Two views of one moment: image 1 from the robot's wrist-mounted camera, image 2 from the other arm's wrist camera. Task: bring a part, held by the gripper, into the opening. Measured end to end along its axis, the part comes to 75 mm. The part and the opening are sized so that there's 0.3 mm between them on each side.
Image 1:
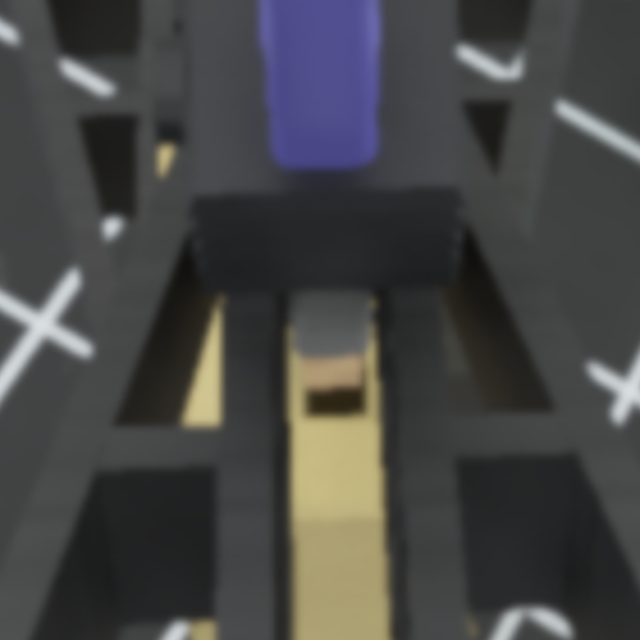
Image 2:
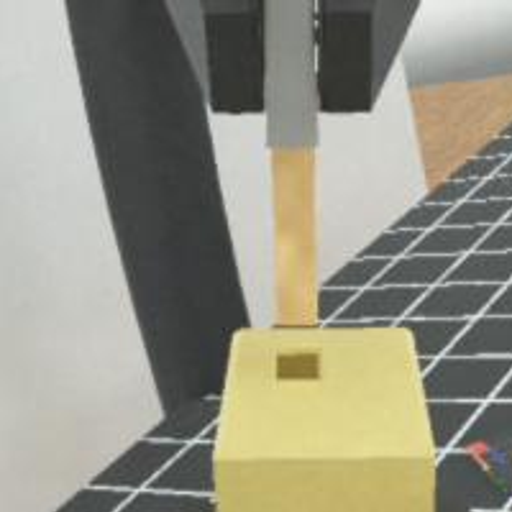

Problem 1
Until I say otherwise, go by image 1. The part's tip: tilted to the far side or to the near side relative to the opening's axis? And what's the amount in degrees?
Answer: 7.4 deg to the far side
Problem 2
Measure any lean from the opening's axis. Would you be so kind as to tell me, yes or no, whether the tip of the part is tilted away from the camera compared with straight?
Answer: Yes
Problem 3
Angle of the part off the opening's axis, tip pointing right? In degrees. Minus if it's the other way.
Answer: -0.1
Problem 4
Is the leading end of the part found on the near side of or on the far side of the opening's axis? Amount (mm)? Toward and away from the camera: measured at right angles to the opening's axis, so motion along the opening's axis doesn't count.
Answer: 0 mm
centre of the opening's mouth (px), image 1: (335, 362)
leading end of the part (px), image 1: (331, 336)
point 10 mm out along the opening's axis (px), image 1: (332, 301)
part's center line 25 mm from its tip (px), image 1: (326, 210)
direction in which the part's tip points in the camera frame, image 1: [0.01, 0.29, 0.96]
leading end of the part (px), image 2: (297, 317)
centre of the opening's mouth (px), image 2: (297, 363)
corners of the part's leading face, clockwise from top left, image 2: (278, 310), (317, 310), (316, 324), (276, 325)
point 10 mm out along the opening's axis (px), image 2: (294, 261)
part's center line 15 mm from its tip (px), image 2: (293, 150)
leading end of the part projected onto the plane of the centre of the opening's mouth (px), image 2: (298, 363)
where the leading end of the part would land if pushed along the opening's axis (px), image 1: (332, 363)
